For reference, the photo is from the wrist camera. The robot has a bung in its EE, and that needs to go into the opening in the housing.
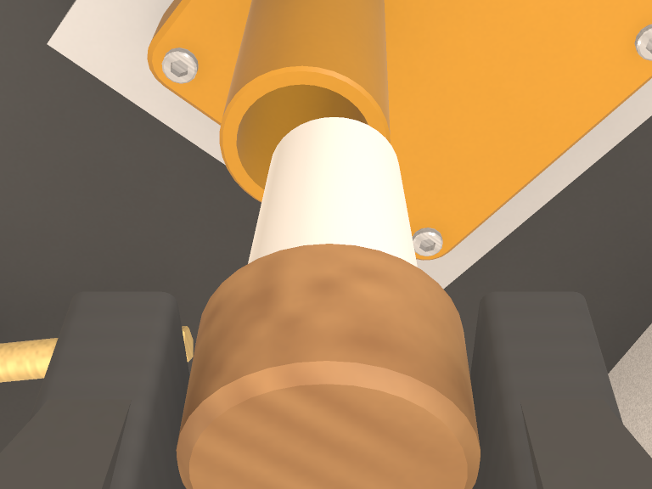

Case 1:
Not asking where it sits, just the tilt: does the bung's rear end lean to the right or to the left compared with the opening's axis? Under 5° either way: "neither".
neither
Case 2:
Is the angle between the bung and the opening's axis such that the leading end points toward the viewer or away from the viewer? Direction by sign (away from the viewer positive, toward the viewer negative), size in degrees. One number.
-1
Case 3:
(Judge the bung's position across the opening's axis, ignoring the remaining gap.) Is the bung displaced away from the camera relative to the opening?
No
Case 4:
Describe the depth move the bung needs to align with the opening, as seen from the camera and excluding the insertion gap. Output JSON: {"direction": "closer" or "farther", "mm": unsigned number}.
{"direction": "farther", "mm": 4}
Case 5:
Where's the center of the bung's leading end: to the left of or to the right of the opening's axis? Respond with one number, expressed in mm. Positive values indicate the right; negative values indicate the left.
3
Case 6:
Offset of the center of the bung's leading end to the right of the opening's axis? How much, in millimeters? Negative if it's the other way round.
3
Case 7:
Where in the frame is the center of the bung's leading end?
(334, 173)
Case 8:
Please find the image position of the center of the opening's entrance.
(304, 146)
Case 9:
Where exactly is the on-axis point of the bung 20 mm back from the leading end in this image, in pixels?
(331, 309)
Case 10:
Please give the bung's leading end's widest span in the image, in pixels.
129
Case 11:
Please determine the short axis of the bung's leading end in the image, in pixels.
107
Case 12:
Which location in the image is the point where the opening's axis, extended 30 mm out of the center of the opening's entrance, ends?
(286, 327)
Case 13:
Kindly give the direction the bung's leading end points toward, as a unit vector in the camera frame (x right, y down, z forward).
[0.00, -0.64, 0.77]
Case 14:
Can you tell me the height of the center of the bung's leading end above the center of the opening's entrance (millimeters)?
11
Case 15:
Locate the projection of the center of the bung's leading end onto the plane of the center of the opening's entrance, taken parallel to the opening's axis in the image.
(337, 120)
